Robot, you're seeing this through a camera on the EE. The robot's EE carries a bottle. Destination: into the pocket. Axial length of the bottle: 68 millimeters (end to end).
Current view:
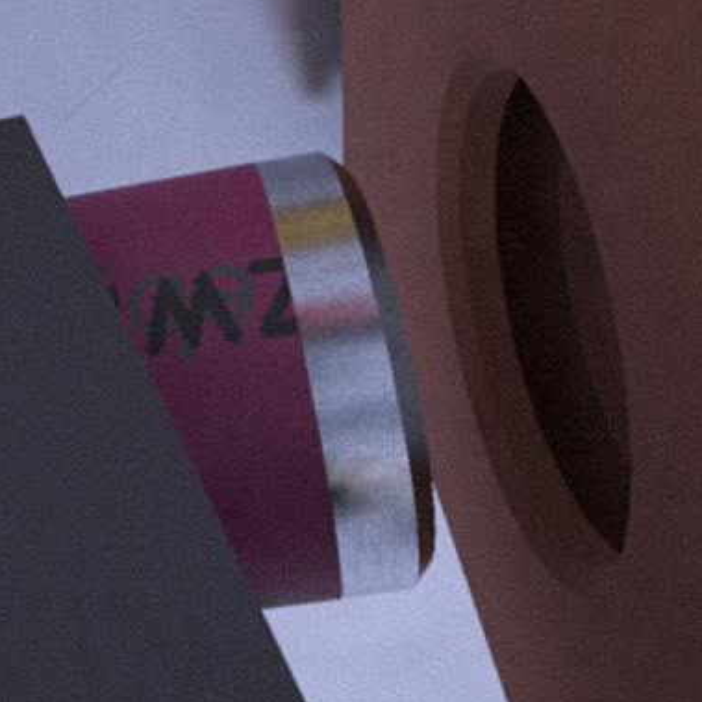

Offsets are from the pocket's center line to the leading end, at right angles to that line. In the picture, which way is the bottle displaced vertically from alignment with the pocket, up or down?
Down
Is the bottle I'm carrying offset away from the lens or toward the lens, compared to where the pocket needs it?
It's offset away from the lens.
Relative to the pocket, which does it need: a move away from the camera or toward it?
toward
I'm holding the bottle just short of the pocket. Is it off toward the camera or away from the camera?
It's off away from the camera.
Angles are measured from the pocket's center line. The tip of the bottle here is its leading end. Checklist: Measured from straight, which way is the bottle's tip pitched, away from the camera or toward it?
The tip is pitched 2° toward the camera.
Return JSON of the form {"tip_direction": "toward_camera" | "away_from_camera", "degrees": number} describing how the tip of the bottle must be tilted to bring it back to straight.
{"tip_direction": "away_from_camera", "degrees": 2}
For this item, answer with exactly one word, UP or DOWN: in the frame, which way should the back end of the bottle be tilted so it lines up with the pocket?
UP
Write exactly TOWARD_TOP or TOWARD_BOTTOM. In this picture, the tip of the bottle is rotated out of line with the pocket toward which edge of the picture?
TOWARD_TOP
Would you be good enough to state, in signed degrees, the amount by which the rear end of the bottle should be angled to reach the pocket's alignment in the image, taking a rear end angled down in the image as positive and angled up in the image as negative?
-2°
